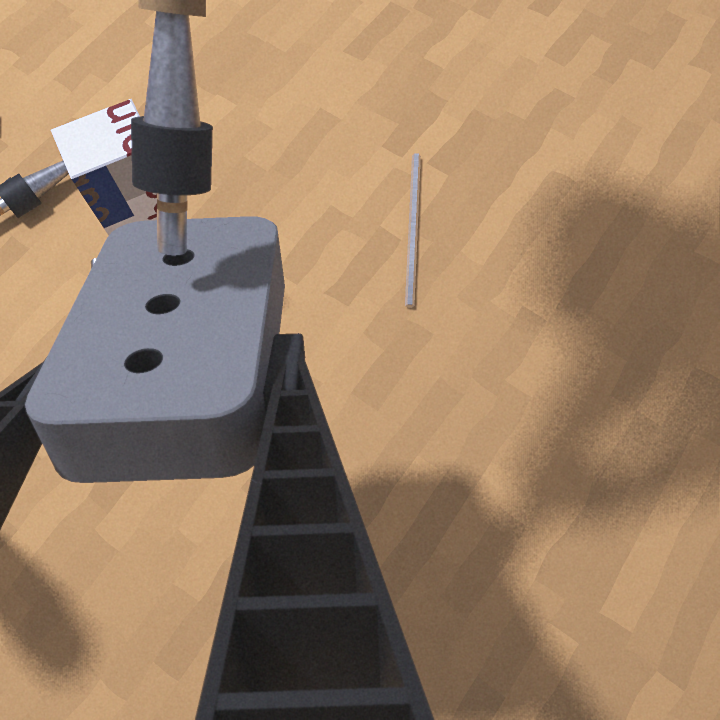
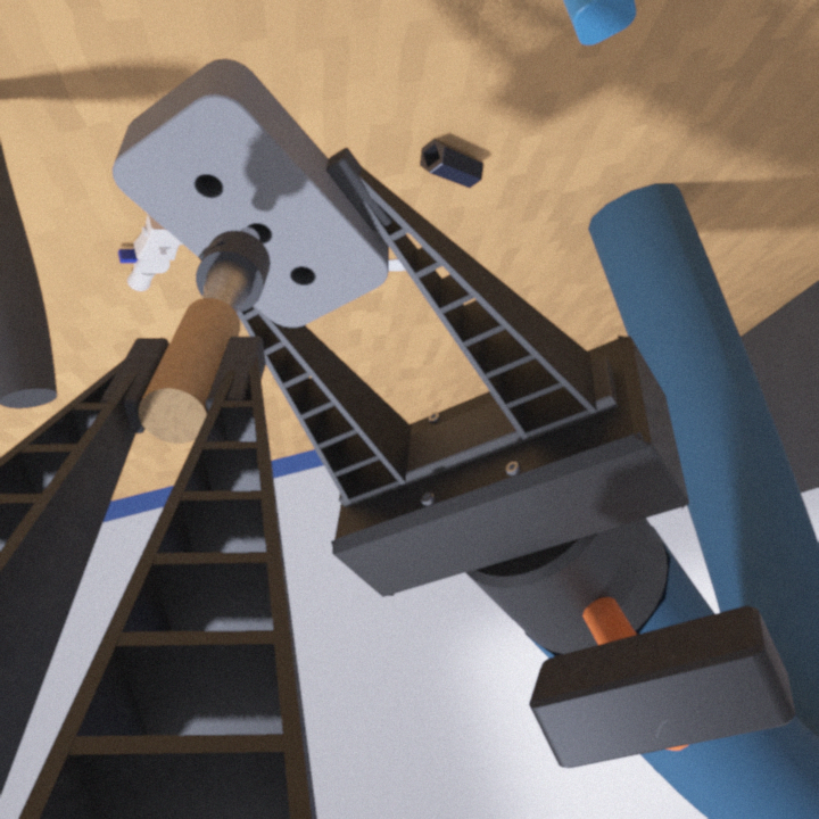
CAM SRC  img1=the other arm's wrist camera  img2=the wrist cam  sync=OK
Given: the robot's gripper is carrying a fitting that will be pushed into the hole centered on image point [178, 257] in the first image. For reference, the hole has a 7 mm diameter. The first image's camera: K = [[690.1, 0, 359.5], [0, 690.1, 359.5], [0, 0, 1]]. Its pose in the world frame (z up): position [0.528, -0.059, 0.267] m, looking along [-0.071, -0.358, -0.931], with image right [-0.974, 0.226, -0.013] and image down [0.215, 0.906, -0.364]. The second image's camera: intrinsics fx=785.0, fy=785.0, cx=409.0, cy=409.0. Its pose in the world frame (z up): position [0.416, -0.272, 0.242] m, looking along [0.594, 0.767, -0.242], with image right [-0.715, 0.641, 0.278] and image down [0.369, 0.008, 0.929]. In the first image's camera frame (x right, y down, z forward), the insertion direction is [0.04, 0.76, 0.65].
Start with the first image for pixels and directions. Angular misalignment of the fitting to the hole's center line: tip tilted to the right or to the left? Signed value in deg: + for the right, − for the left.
-13

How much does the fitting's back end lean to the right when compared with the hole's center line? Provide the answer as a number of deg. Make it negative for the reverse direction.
13

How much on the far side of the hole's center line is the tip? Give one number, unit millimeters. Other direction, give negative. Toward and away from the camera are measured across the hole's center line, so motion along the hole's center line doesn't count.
-13.3

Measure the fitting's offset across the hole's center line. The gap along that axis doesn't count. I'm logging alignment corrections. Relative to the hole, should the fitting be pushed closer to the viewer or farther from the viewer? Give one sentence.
It should be pushed farther from the viewer.

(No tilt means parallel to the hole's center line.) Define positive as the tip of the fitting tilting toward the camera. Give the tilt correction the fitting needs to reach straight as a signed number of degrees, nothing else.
-11

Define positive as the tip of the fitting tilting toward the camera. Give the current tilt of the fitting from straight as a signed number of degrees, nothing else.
11
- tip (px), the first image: (172, 250)
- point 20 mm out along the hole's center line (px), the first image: (159, 178)
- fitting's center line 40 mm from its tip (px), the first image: (172, 47)
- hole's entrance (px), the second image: (208, 186)
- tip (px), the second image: (247, 238)
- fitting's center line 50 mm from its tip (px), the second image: (208, 332)
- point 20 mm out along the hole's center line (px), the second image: (196, 236)
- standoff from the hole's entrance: 9.6 mm
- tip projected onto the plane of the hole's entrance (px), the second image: (252, 214)
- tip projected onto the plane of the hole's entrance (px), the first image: (181, 288)

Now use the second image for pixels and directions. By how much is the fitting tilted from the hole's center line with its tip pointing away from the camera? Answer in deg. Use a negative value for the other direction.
16

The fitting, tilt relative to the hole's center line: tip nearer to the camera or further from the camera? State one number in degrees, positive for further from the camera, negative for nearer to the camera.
16

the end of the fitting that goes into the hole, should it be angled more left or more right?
left
